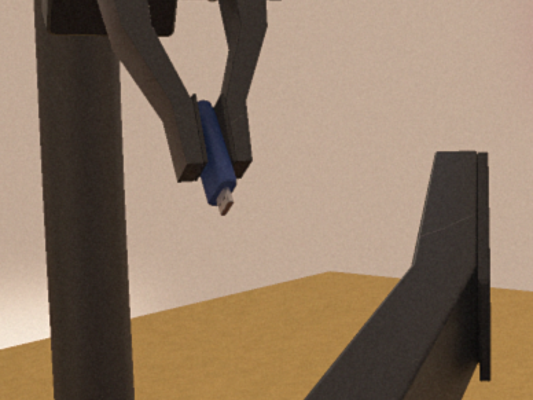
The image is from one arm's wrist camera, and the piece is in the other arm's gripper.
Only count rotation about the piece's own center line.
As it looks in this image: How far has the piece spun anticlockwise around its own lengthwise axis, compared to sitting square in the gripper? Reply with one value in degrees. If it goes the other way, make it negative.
-13
